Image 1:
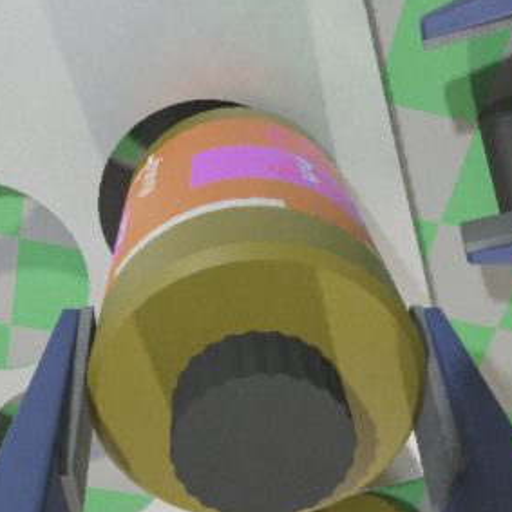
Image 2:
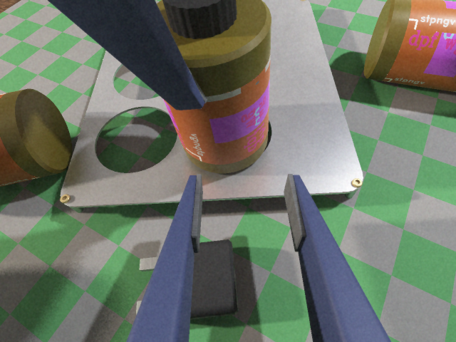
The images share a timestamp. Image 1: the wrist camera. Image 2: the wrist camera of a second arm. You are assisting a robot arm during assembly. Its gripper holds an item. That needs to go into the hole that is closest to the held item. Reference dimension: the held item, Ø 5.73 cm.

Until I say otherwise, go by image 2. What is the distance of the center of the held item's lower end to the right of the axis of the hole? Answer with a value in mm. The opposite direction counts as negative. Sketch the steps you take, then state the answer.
Leading end at (225, 138), hole at (229, 131)
Gap along the axis ≈ 0.8 mm
Pushed straight in, it lands at (225, 139)
Its miss has a component of 4.7 px left
Scale that way ≈ 1.45 px/mm
Offset = 4.7 / 1.45 = 3.2 mm
Final answer: -3.2
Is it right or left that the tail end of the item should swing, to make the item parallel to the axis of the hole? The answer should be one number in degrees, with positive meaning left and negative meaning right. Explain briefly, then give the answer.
Leading end at (225, 138)
50 mm back along its center line: (214, 80)
If it were straight, that would be at (217, 80)
The difference has a component of 2.4 px left
At about 1.9 px/mm, that's 2.4 / 1.9 = 1.3 mm
Its tail end leans asin(1.3 / 50) = 1° that way, so its leading end points right
Final answer: -1
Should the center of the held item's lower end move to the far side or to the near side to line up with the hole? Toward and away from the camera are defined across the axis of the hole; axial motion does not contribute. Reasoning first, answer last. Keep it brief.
Image 2: leading end at (225, 138), hole at (229, 131)
Image 1: leading end at (235, 213), hole at (208, 210)
Let g be the gap along the axis, d the offset away from image 2's camera, and s the offset to the right in image 2
s ≈ -3.3 mm
In image 2 it looks -4.4 mm out along the axis: 0.63 g + 0.78 d + 0.01 s = -4.4
In image 1 it looks 7.1 mm across the axis (right is positive): -0.92 d - 0.39 s = 7.1
Solving: g = 0.9 mm, d = -6.3 mm
Final answer: Far side
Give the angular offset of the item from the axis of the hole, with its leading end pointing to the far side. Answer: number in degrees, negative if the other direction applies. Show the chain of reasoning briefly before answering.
If it were straight, the item would be seen about 38° from end-on
It's seen about 38° from end-on
Its tail end leans 38 - 38 = 0°
Final answer: 0
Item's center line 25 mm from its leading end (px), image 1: (240, 253)
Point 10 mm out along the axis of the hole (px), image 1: (208, 224)
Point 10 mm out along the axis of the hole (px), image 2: (228, 121)
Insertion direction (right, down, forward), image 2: [0.06, 0.51, 0.86]
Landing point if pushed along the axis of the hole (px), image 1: (235, 212)
